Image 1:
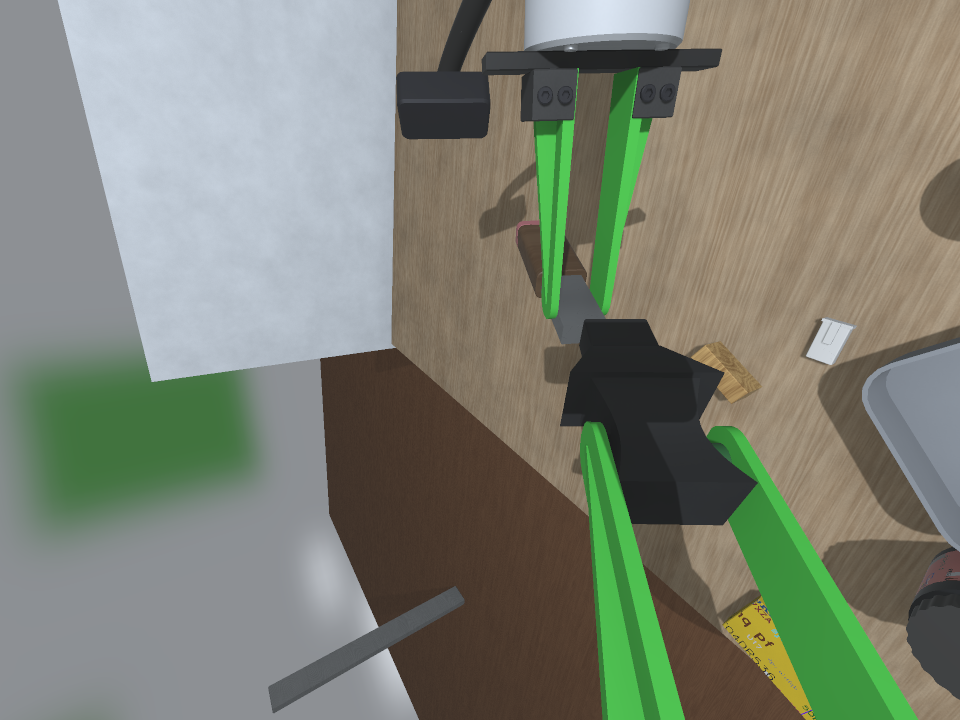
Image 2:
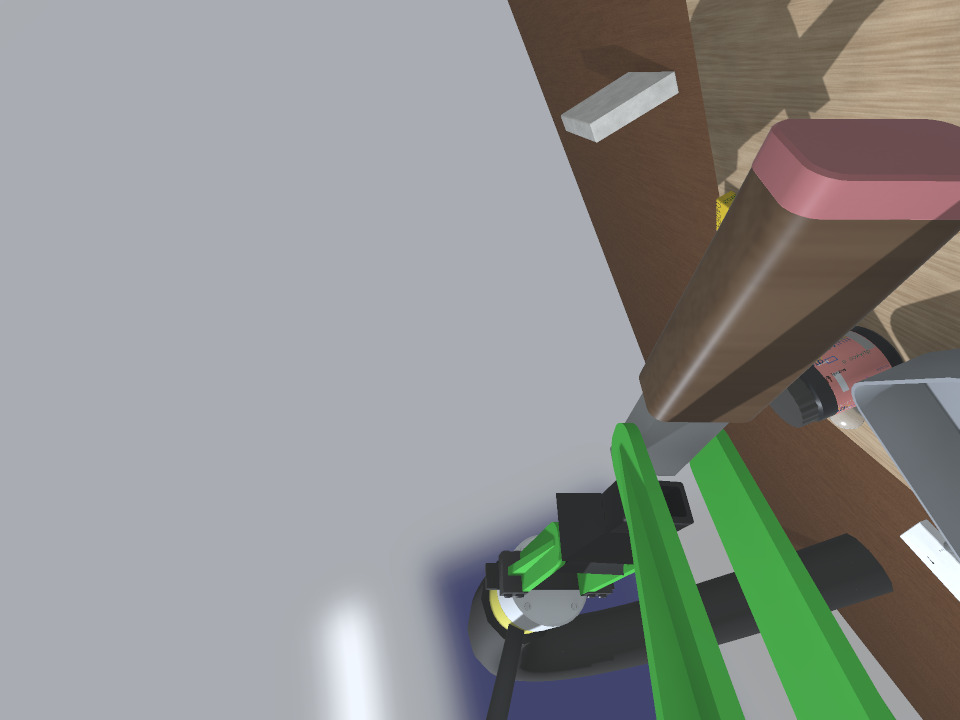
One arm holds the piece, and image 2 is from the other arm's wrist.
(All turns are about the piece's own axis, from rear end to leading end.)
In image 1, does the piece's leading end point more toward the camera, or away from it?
Away
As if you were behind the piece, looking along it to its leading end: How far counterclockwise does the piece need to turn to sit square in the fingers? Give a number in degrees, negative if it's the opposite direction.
-2
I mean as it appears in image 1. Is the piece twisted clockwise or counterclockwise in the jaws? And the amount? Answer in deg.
Counterclockwise, 2 degrees
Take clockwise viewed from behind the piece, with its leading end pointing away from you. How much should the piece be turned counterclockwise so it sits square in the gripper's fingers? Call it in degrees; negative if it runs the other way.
-2
